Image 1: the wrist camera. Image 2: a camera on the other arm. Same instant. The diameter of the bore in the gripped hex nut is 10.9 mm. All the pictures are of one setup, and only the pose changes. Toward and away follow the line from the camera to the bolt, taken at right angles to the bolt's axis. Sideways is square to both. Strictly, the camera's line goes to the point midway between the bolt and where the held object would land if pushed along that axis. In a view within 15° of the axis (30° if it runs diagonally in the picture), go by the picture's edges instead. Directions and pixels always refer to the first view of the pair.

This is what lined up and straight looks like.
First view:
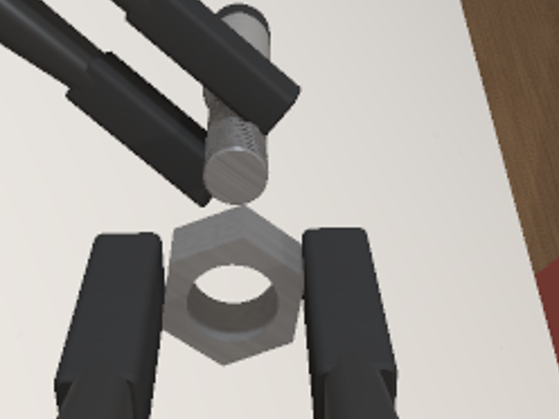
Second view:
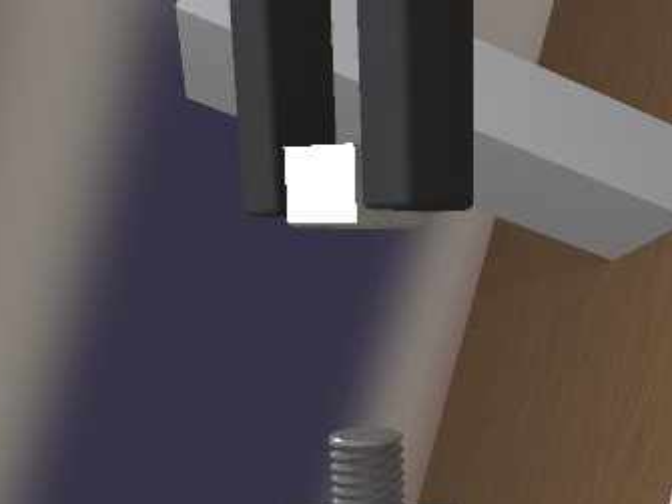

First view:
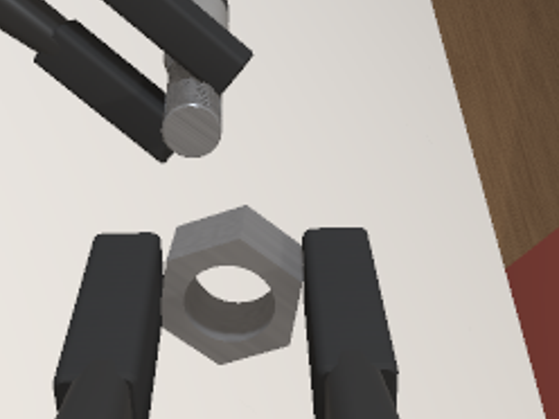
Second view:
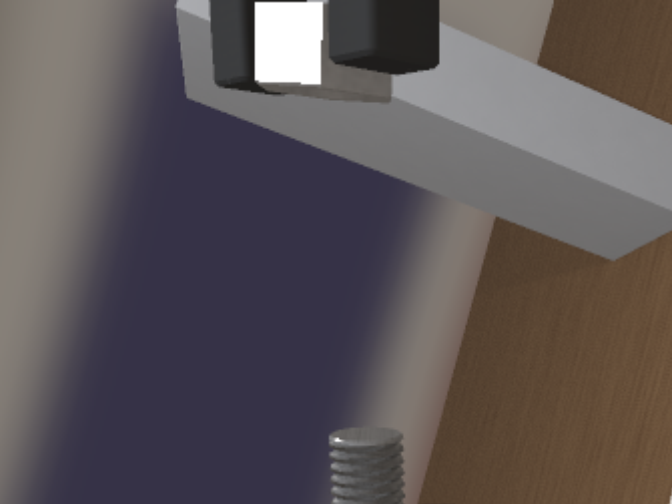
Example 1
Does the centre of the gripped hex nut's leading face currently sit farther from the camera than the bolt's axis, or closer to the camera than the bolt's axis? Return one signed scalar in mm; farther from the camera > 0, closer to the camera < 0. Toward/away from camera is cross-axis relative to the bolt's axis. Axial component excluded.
+0.3
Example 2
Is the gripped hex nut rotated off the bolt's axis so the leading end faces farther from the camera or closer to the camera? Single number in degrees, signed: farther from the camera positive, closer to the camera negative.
-1
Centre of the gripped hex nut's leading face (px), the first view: (236, 266)
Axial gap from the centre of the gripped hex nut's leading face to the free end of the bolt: 41.8 mm

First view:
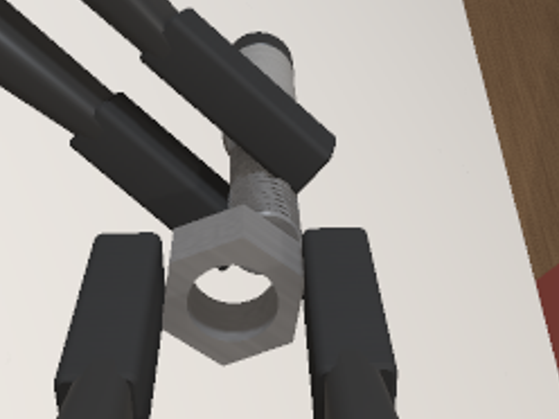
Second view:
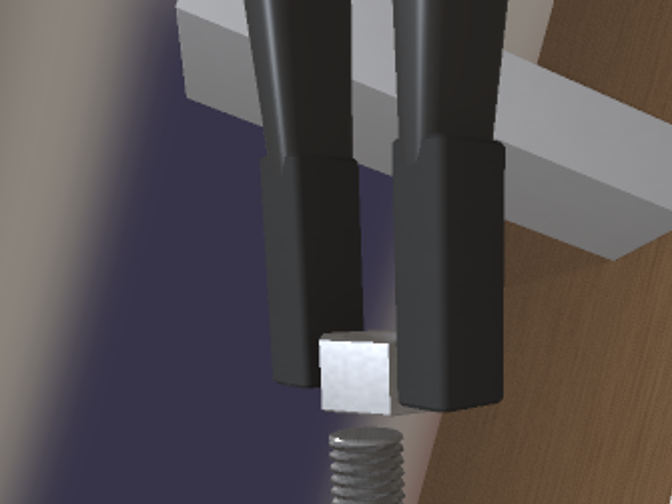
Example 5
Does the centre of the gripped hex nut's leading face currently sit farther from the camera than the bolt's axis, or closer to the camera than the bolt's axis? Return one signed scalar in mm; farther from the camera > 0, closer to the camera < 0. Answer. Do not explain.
+0.6
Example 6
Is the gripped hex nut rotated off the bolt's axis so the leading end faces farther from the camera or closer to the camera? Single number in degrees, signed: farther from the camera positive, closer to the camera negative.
0
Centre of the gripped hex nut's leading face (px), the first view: (233, 267)
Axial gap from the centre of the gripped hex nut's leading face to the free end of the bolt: 4.4 mm

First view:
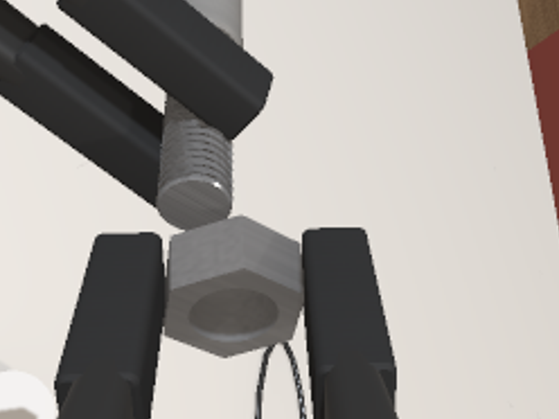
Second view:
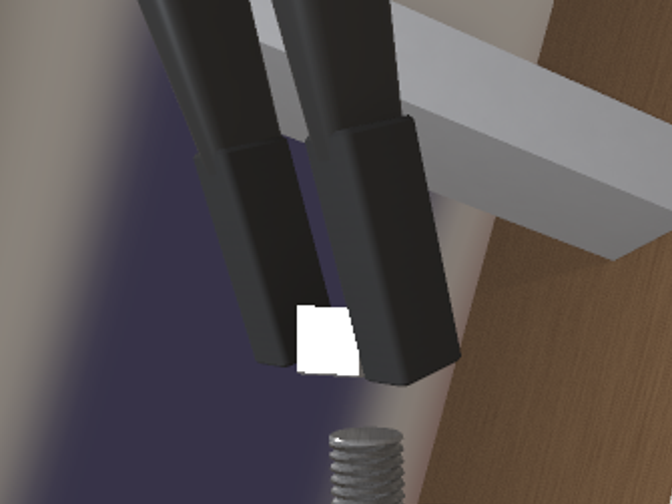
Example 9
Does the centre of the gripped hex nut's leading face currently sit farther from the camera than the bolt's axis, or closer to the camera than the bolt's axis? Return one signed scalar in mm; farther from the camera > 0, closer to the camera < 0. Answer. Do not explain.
+2.7
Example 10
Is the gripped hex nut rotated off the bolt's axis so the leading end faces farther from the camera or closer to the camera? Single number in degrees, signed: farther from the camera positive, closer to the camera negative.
-5
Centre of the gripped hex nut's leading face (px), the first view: (231, 261)
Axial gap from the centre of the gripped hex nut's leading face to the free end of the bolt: 7.1 mm

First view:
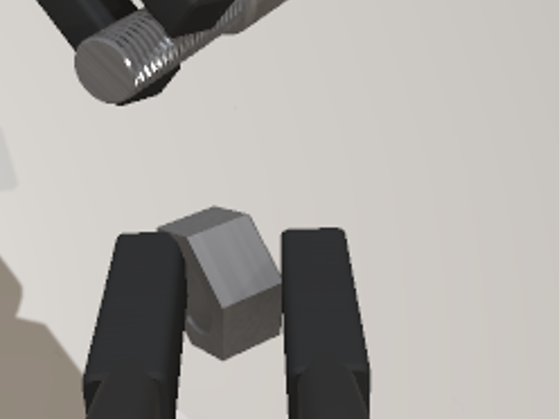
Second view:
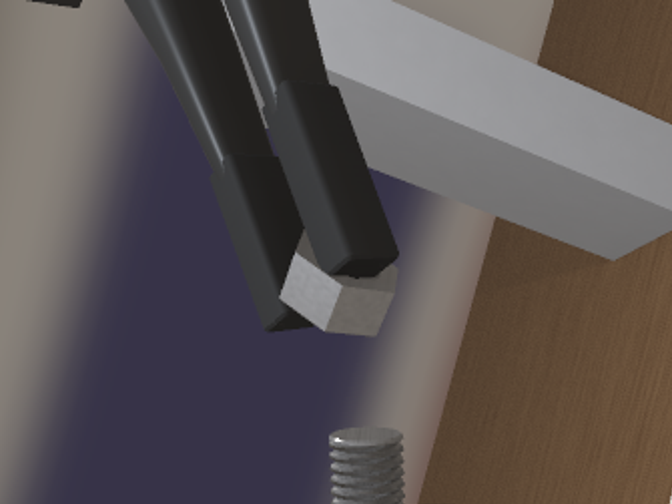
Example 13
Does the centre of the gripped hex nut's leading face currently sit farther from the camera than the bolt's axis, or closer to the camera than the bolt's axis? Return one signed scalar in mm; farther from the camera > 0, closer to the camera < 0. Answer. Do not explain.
-9.6
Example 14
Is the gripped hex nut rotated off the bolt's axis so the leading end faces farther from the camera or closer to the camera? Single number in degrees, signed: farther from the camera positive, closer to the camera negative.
-27
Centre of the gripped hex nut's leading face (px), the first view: (248, 268)
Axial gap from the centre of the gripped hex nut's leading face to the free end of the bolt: 14.5 mm

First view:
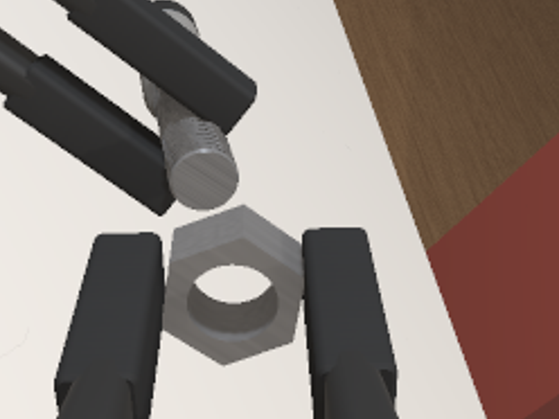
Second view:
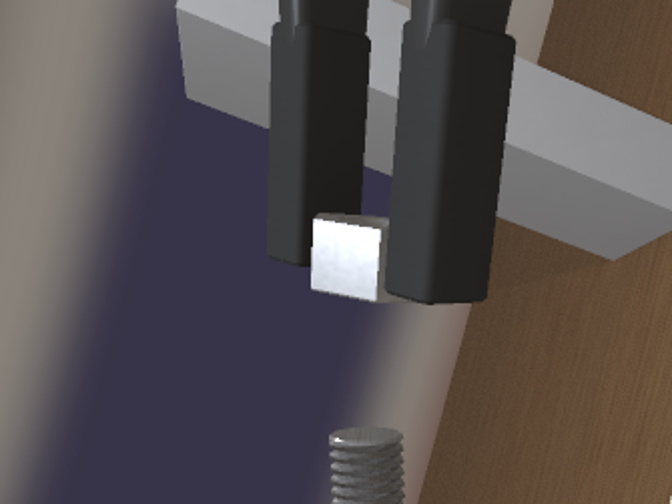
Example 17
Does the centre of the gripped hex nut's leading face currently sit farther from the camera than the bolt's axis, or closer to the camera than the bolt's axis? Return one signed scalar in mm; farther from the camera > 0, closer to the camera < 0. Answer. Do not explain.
+3.7
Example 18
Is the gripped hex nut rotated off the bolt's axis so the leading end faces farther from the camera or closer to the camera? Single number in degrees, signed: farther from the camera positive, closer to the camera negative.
+2
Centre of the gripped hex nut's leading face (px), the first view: (233, 267)
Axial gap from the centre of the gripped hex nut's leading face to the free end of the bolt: 18.1 mm
